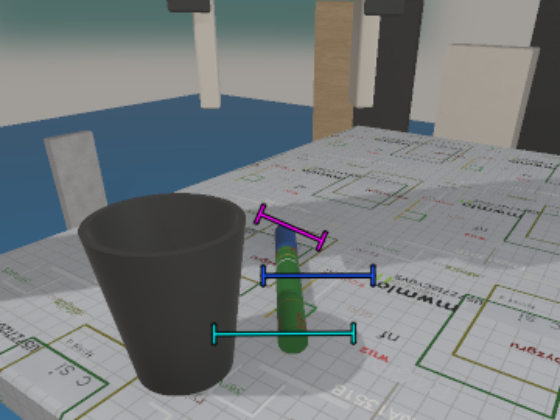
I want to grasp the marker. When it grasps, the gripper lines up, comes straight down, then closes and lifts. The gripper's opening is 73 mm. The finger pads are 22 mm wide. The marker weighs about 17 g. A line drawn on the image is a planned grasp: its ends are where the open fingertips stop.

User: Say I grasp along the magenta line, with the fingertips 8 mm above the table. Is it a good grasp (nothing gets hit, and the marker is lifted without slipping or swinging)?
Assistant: No.
